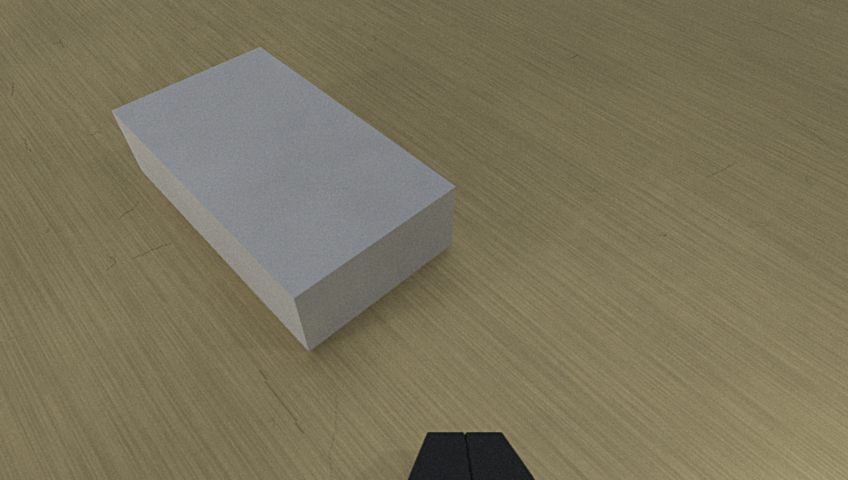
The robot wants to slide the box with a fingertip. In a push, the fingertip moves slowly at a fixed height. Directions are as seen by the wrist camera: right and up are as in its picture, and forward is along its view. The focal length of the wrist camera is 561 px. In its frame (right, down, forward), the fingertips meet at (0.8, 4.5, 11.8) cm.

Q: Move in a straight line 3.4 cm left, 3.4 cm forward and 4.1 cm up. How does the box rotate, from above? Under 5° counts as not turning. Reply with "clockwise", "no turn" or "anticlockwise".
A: no turn

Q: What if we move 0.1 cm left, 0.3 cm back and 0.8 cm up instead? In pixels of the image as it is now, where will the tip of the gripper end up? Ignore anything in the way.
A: (460, 421)
